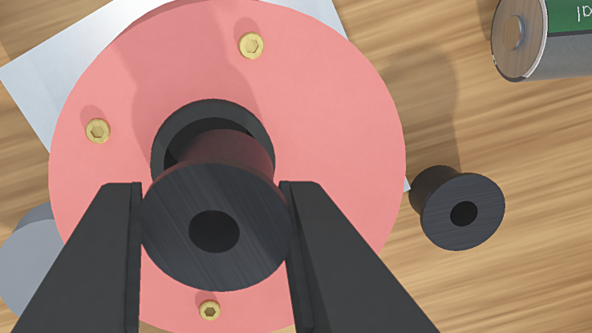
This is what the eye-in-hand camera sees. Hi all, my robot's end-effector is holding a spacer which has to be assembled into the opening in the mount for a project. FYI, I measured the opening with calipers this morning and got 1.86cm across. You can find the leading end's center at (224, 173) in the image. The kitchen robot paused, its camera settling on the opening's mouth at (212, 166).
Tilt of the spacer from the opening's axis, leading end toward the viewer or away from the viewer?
toward
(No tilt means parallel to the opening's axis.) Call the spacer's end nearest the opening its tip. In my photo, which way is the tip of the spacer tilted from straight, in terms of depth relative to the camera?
Toward the camera
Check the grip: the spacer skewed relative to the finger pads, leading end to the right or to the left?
right
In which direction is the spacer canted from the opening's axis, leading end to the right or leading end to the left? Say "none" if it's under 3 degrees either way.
right
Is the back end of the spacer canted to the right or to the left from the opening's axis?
left
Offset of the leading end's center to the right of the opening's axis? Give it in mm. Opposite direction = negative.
1.7
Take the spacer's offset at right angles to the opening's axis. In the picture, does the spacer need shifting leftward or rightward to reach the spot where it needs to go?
It needs shifting leftward.
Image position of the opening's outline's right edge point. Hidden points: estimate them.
(261, 154)
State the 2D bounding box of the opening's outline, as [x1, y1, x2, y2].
[163, 117, 262, 211]
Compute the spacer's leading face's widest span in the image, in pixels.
97 px
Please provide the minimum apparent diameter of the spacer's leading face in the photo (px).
85 px
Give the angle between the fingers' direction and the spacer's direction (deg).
21 degrees
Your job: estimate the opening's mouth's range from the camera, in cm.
10.7 cm
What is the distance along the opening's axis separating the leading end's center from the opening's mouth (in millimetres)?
4.4 mm
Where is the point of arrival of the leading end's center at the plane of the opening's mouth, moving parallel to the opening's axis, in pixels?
(222, 166)
